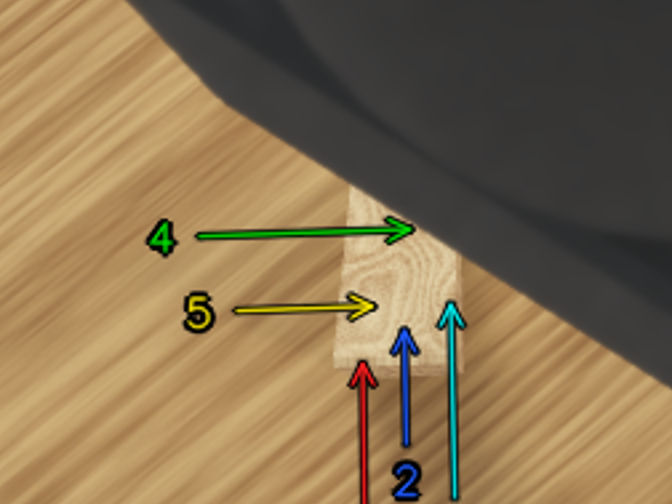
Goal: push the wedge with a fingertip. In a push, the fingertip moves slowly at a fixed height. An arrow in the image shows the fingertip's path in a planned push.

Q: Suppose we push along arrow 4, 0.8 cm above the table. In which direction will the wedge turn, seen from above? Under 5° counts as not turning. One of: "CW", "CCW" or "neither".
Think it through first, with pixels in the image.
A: The push goes from [198, 236] to [409, 229].
In the image, it goes mostly right.
The center of mass is at [402, 302].
The push's line passes above the center of mass.
Pushing right, above the center of mass, turns it clockwise.
Answer: CW
